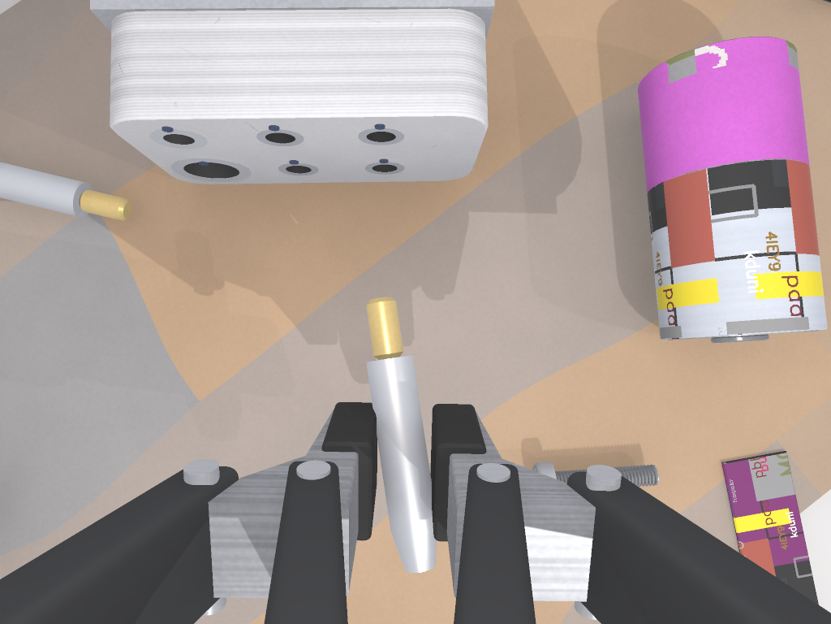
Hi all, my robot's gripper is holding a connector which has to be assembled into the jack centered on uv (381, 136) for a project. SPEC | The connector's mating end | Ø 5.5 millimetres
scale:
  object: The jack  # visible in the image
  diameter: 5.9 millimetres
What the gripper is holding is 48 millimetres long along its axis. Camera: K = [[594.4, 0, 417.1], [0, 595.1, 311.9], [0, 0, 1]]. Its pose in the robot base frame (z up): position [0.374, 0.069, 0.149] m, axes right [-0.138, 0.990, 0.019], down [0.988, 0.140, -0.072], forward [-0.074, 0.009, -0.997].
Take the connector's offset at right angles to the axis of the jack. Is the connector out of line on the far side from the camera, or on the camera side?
On the camera side, 8.1 mm.
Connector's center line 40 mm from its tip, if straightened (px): [383, 522]
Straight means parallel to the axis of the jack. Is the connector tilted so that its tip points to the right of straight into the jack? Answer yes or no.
no
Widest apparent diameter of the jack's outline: 29 px
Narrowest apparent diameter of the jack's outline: 11 px
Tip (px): [380, 298]
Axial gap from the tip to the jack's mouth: 33.3 mm
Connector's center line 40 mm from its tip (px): [413, 519]
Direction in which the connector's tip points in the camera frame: [-0.15, -0.99, 0.06]
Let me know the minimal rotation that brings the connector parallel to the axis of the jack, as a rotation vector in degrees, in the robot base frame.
[0, 0, -8]
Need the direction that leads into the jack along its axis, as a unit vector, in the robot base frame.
[-0.99, -0.16, 0.00]
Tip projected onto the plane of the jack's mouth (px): [377, 120]
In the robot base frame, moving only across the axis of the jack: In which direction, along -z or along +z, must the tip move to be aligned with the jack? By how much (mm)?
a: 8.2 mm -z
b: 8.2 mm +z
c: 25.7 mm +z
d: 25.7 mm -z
a
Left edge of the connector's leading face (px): [370, 300]
